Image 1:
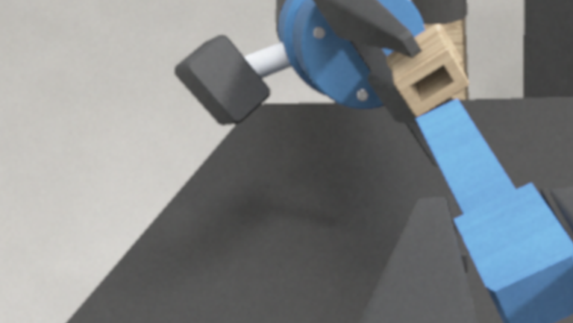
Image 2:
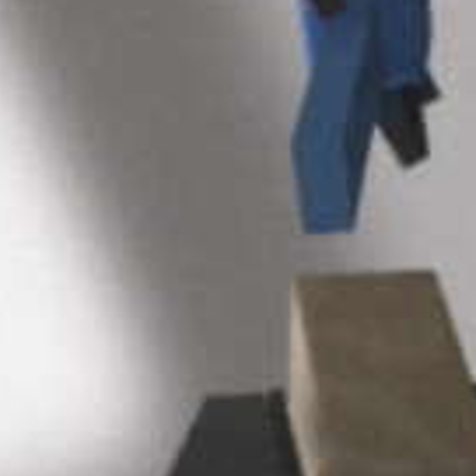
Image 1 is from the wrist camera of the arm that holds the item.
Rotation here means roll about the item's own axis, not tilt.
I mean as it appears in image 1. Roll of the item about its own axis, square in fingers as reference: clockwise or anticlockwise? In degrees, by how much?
anticlockwise, 19 degrees

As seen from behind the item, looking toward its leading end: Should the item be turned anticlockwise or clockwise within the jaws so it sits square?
clockwise

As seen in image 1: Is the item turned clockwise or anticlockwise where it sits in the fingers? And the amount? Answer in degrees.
anticlockwise, 19 degrees
